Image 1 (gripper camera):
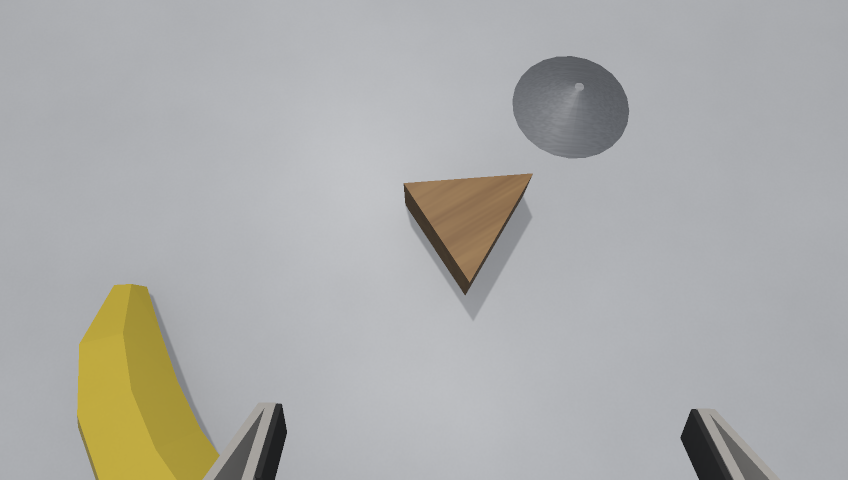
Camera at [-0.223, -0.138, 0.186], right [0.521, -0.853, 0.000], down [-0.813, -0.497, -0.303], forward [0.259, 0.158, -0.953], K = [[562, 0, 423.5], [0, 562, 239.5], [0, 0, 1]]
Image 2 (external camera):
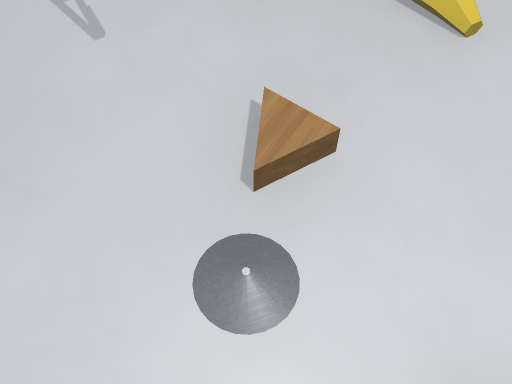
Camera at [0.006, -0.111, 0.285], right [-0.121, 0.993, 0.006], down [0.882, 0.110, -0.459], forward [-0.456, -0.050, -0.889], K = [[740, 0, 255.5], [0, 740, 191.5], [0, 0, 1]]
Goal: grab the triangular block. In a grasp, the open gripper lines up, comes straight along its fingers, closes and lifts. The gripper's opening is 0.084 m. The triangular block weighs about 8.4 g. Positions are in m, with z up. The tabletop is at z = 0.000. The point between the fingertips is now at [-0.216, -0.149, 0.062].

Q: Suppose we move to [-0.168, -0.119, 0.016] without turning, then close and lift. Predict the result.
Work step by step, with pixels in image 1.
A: Open fingertips: [330, 230] and [595, 233]
Their height above the table: 0.016 m
Way in: clear.
The fingers overlap it by 0.010 m from their tips.
They meet a corner or a slope.
That's too steep for friction to hold.
Answer: It slips out of the fingers as they lift.

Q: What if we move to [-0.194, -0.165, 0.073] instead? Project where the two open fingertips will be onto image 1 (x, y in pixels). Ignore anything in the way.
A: [401, 362] and [827, 368]

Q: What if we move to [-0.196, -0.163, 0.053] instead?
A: [395, 371] and [760, 376]
